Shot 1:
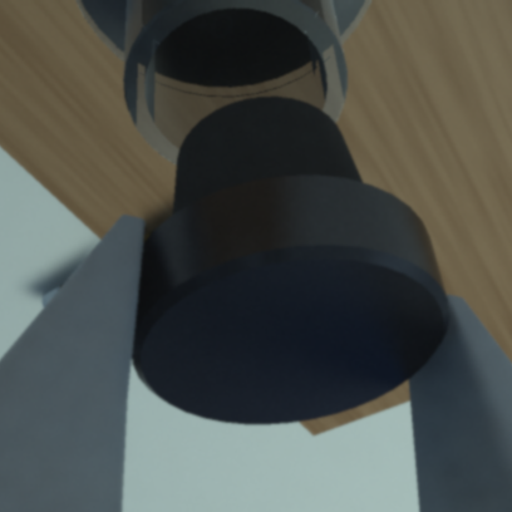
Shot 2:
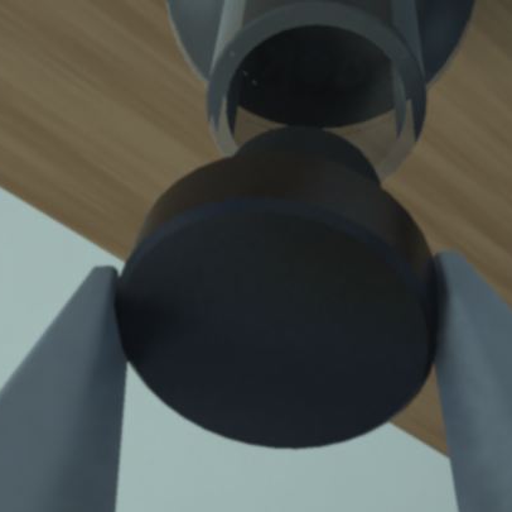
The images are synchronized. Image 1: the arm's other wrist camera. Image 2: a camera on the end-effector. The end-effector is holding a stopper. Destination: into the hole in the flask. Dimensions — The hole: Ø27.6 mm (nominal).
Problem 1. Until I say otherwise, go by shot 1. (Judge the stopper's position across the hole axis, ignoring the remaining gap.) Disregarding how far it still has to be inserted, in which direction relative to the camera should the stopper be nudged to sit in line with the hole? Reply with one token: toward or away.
away
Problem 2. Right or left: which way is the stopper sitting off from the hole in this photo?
right
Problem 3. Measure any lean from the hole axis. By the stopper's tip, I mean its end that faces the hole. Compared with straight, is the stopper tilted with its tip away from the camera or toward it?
It's tilted with its tip toward the camera.
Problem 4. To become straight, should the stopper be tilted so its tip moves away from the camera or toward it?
It should be tilted so its tip moves away from the camera.
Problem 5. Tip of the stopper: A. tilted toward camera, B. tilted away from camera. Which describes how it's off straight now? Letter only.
A
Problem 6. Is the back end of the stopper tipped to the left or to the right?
right
